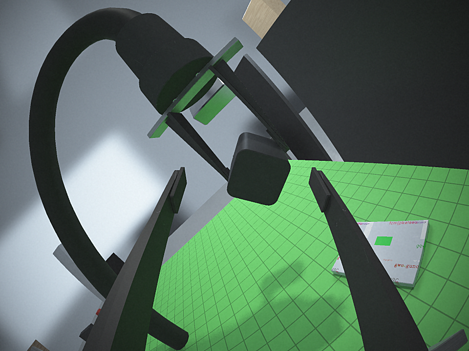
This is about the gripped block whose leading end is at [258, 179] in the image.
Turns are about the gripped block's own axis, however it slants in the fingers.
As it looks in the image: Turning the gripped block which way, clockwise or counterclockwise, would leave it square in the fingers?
Clockwise
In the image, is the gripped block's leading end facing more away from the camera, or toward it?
Toward
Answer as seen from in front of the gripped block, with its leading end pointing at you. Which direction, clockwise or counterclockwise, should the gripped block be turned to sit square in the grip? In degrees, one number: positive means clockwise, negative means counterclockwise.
30
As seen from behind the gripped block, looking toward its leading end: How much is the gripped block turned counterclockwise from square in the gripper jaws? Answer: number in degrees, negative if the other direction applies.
-30
